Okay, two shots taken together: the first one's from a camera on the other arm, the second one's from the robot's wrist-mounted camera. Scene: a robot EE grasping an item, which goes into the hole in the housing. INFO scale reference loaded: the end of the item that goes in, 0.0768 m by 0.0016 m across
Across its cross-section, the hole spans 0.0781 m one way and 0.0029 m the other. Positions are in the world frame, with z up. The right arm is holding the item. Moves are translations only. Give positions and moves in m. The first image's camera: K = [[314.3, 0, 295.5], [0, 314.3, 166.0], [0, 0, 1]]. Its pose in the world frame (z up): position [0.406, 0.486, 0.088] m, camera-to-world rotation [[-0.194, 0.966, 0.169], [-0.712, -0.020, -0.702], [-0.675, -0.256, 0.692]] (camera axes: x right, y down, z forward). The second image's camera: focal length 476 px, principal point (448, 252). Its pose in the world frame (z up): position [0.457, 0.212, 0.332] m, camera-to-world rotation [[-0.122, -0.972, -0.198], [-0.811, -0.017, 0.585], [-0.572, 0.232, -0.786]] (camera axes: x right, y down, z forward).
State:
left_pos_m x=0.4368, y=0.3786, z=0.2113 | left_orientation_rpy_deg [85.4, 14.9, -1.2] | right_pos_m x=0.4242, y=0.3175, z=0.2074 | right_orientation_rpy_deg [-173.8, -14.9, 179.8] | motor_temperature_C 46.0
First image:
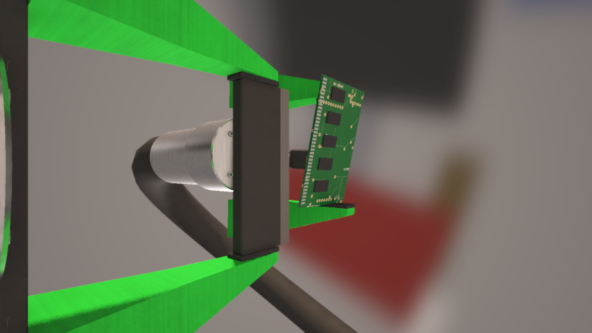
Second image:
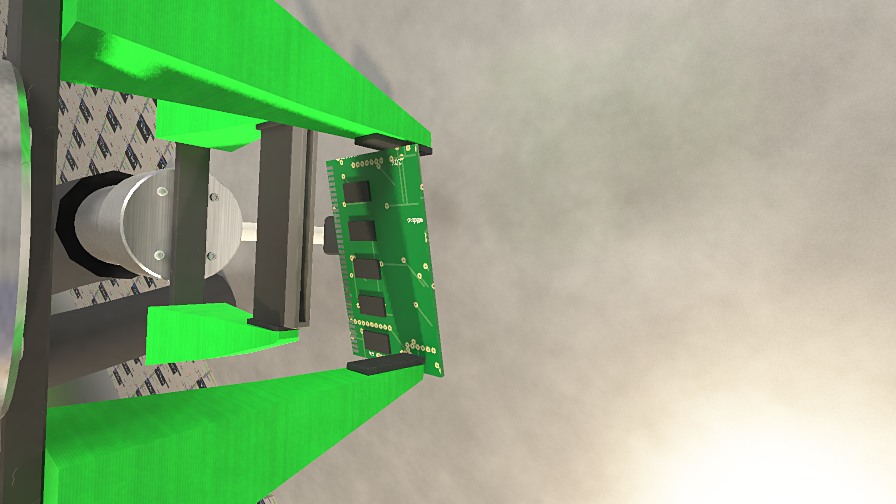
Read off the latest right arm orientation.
[-173.8, -14.9, 179.8]
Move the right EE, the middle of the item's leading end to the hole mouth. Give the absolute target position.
x=0.4390, y=0.3316, z=0.2097
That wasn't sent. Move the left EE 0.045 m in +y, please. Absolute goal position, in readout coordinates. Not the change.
x=0.4368, y=0.4236, z=0.2113
